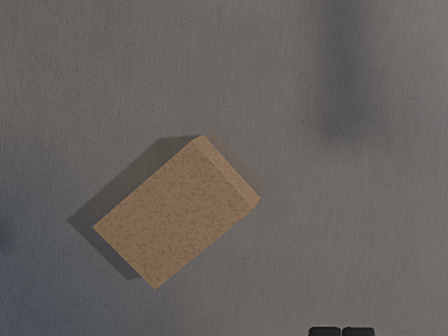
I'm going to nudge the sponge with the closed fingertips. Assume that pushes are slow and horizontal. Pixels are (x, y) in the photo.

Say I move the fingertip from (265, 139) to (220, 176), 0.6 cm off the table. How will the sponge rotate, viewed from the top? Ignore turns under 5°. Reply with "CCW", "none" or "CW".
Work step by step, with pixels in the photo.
In the photo, it goes mostly left.
The center of mass is at (179, 211). Projected to the push's height, it's at (182, 208).
The push's line passes through the center of mass.
Pushing left, through the center of mass, slides it with almost no turn.
Answer: none
